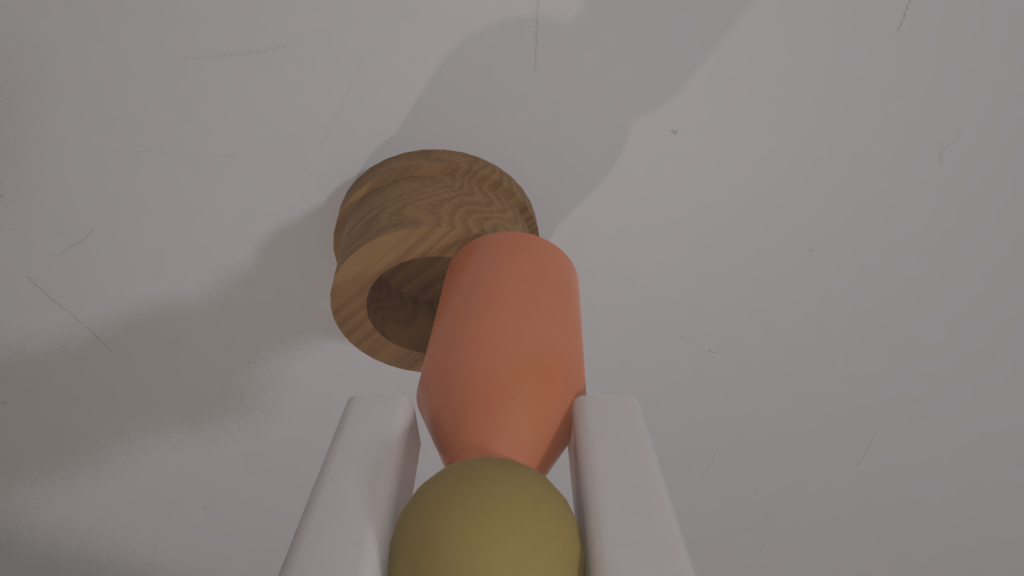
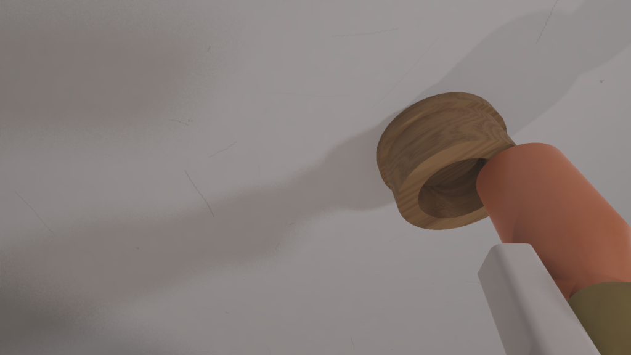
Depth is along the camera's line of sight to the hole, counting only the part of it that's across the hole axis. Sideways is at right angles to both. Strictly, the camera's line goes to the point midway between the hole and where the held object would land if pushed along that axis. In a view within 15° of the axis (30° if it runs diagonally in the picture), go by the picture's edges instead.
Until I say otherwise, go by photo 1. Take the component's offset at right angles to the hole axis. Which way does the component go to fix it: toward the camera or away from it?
Away from the camera, 8 mm.
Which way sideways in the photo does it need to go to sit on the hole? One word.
left
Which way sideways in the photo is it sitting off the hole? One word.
right
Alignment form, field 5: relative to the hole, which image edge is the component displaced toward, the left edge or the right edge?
Right edge
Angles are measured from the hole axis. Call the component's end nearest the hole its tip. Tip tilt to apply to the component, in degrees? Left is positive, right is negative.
+8°
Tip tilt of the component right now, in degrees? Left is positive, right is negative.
-8°
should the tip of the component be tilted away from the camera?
no
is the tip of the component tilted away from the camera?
yes
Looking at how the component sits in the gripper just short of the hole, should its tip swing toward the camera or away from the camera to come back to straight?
Its tip should swing 5° toward the camera.
